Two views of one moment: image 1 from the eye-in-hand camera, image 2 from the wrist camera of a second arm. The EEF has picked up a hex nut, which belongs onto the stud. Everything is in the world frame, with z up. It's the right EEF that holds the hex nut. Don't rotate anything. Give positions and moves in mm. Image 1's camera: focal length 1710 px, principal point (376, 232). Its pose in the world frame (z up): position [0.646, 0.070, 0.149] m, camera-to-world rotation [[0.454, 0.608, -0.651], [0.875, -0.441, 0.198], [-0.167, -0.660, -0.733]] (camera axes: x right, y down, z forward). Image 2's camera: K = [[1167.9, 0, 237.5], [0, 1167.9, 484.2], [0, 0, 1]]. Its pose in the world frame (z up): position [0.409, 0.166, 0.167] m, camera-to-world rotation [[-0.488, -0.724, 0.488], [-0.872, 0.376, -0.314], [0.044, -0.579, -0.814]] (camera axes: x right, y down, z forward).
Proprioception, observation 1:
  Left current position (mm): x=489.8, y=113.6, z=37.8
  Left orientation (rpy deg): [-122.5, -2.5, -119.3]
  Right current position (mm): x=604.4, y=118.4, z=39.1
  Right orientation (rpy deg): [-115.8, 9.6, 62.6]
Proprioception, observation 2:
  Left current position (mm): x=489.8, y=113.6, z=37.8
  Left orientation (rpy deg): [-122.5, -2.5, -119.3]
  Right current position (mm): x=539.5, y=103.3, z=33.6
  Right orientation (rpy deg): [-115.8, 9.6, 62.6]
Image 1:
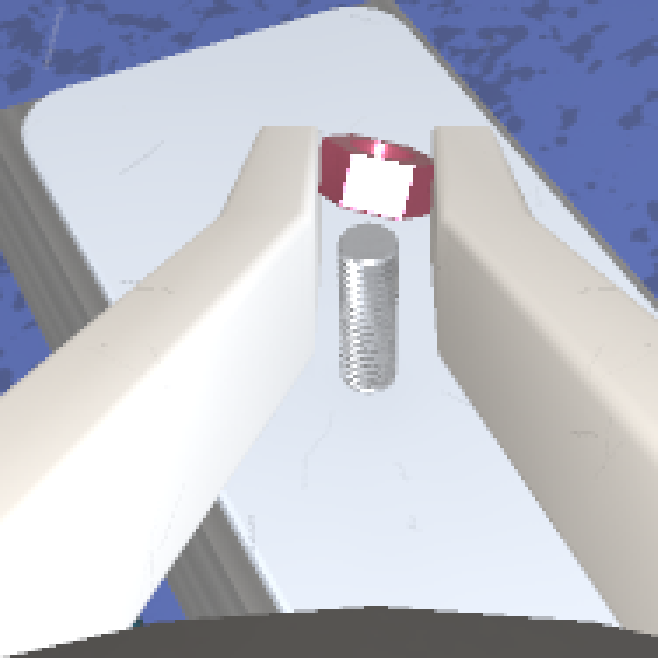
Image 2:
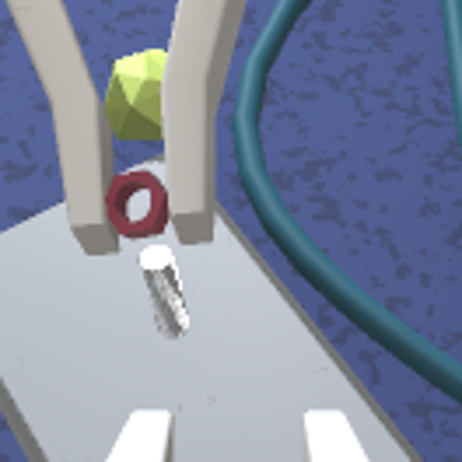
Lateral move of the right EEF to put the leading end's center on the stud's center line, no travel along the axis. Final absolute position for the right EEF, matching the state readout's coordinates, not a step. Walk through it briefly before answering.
Now at x=539.5, y=103.3, z=33.6
Move by x=-3.2, y=1.4, z=-0.3
x: 539.5 - 3.2 = 536.3
y: 103.3 + 1.4 = 104.7
z: 33.6 - 0.3 = 33.3
Answer: x=536.3, y=104.7, z=33.3

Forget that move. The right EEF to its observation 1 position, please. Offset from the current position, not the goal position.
x=64.9, y=15.1, z=5.5

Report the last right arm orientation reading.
[-115.8, 9.6, 62.6]
